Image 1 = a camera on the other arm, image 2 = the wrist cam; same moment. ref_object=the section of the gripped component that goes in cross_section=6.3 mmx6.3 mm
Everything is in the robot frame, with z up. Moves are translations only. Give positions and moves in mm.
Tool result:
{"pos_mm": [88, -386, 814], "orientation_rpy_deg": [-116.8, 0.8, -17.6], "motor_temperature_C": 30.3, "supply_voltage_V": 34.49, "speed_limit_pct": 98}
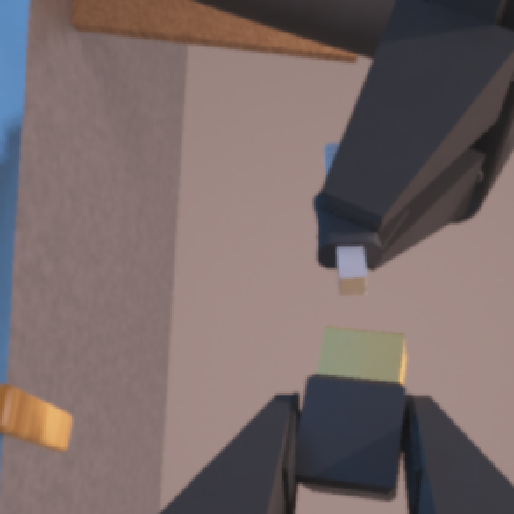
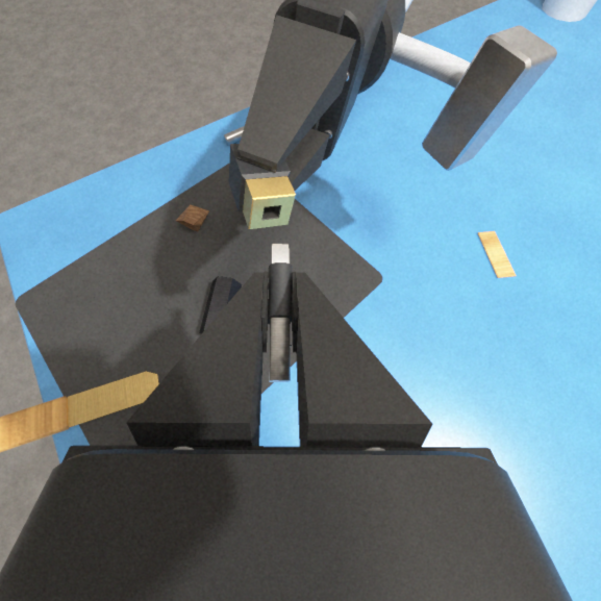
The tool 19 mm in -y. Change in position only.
[0, -19, 0]

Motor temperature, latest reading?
30.3 C
